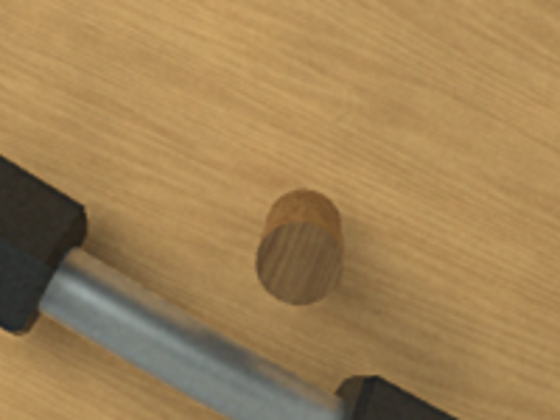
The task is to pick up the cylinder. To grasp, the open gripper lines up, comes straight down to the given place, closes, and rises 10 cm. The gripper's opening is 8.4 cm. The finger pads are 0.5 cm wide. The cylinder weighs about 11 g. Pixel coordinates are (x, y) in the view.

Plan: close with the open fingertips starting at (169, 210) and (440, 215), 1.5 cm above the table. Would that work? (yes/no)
yes
